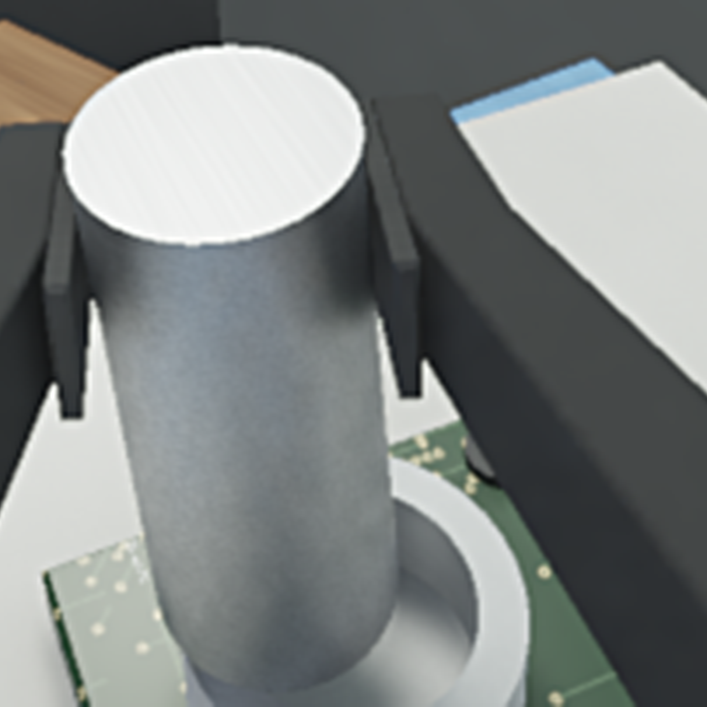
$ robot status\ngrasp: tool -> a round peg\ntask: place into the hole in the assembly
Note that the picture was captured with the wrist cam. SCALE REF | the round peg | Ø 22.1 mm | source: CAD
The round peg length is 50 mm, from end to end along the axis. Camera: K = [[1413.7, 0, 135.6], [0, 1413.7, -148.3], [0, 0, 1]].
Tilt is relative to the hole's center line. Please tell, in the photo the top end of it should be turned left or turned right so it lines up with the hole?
right
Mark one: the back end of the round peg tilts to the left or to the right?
left
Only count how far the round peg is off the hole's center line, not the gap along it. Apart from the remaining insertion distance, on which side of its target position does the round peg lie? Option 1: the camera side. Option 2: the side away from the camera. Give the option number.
2
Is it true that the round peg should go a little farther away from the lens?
No
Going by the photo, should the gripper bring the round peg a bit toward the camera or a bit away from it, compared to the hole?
A bit toward the camera, 1.3 mm.
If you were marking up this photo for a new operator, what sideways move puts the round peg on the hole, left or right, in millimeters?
Right, 6.4 mm
